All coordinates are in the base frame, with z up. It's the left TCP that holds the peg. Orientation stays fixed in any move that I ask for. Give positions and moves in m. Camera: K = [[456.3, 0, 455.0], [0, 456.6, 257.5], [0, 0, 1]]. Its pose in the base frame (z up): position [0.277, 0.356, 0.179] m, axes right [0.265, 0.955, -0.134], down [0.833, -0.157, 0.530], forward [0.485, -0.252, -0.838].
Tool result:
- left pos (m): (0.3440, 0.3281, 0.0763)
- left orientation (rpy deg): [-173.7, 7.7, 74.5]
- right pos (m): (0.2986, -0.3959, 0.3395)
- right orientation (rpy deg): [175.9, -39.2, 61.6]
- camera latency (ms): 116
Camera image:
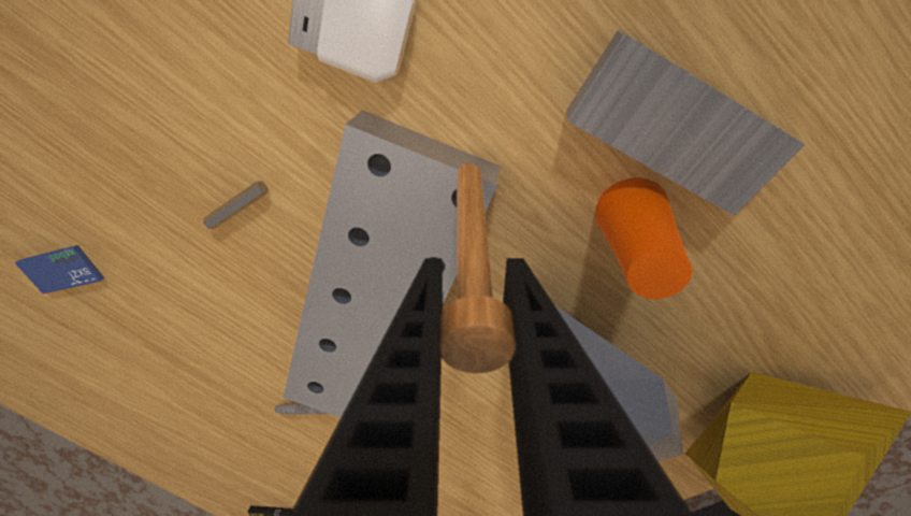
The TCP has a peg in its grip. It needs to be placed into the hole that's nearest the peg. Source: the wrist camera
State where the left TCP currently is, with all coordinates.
(0.3440, 0.3281, 0.0763)
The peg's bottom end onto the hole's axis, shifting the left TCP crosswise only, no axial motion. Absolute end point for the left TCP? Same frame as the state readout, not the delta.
(0.3540, 0.3229, 0.0763)
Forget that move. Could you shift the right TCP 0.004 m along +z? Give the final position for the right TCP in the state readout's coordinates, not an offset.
(0.2986, -0.3959, 0.3435)
